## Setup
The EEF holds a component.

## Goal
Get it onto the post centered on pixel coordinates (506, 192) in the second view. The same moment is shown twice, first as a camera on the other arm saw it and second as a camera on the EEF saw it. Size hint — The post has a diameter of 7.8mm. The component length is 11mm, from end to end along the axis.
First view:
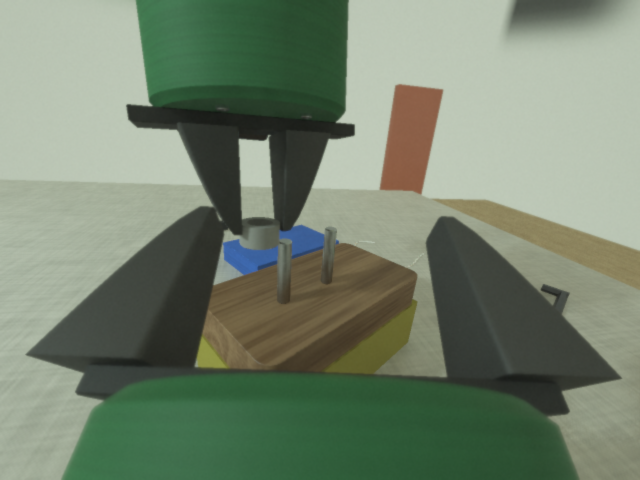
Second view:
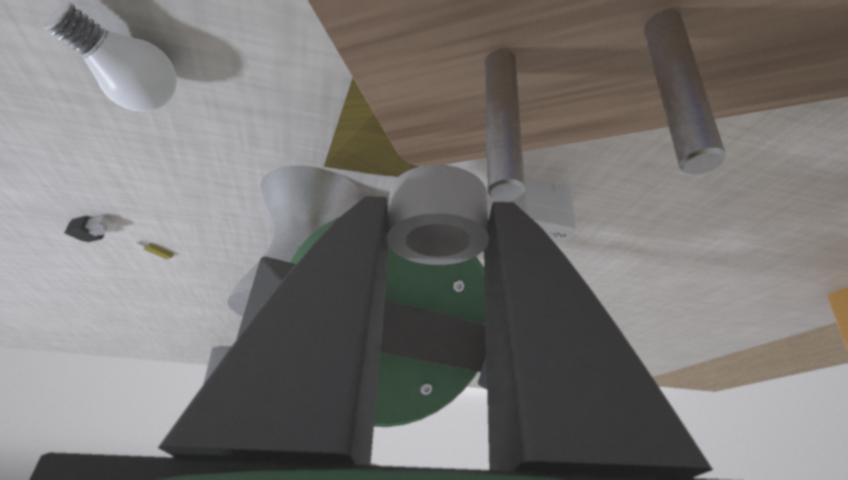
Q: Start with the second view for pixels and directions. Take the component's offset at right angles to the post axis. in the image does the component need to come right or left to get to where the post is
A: right

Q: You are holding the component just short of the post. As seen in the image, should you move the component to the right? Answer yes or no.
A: Yes

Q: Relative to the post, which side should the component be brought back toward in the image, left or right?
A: Right

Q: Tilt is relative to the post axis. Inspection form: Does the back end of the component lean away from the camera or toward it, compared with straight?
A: The back end leans 2° toward the camera.

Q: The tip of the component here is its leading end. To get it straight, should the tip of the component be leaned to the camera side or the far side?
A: Lean it 2° to the camera side.
